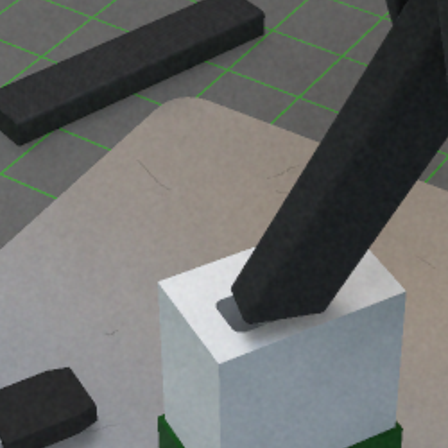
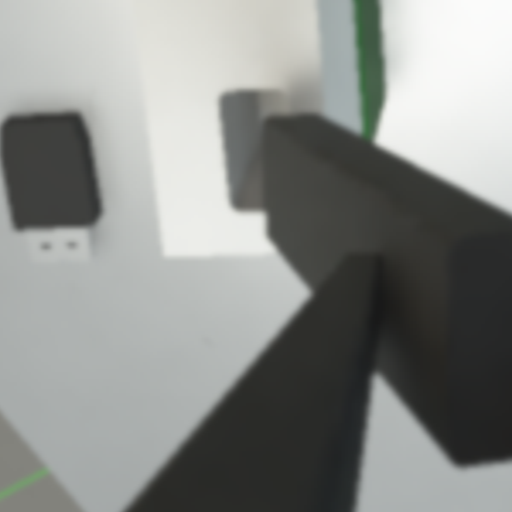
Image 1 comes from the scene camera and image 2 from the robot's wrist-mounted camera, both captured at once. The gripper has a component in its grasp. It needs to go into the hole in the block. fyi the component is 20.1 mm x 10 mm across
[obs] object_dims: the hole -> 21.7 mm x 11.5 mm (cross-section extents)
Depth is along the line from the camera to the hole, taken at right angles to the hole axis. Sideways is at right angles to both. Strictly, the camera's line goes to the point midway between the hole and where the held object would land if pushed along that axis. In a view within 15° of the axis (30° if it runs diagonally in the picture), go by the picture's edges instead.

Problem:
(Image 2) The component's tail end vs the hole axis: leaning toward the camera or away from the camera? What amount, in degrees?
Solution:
Toward, 20°
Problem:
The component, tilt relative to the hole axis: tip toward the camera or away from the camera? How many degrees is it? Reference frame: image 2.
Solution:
Away, 20°
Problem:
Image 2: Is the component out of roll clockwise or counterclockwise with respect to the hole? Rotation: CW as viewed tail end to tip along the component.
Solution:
Clockwise
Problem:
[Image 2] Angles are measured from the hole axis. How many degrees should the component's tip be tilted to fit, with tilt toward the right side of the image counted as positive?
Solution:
12°
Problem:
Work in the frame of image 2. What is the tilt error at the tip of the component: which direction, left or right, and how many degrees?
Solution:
Left, 12°
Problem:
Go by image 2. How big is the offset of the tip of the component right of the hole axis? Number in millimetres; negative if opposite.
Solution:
+7
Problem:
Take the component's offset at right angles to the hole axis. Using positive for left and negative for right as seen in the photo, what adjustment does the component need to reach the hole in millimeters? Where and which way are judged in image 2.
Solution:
+7 mm
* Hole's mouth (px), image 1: (268, 302)
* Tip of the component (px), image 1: (278, 299)
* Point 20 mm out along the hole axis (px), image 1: (268, 233)
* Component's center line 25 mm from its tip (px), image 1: (322, 233)
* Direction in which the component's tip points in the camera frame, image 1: [-0.39, 0.55, 0.74]
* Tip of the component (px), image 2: (294, 176)
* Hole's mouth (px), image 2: (258, 152)
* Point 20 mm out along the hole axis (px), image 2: (233, 200)
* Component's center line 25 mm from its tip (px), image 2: (326, 202)
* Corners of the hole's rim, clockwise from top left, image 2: (216, 90), (287, 87), (298, 211), (229, 214)
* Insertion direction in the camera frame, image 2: [0.00, -0.30, 0.95]
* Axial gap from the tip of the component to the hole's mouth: 7 mm
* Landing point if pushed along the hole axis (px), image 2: (301, 159)
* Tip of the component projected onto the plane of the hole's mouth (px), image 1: (277, 324)
